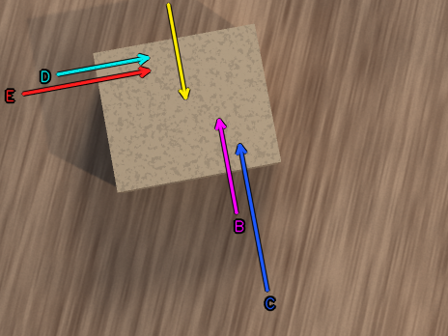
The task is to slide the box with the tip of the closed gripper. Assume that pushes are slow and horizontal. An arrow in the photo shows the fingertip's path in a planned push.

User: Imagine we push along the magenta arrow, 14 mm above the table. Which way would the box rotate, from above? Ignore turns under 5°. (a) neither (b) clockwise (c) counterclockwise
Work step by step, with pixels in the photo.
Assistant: The push goes from (236, 212) to (219, 120).
In the photo, it goes mostly up.
The center of mass is at (188, 111).
The push's line passes right of the center of mass.
Pushing up, right of the center of mass, turns it counterclockwise.
Answer: c
